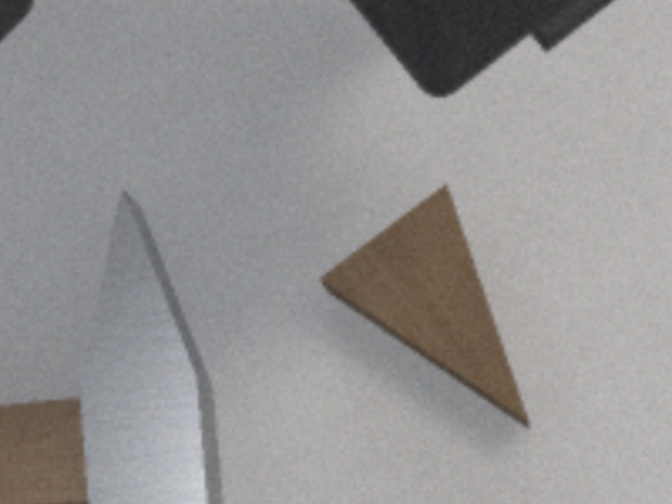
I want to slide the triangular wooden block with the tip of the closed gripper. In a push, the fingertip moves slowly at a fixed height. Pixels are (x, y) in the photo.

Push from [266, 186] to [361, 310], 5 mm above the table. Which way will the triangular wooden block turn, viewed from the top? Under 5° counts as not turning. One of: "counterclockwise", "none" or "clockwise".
counterclockwise
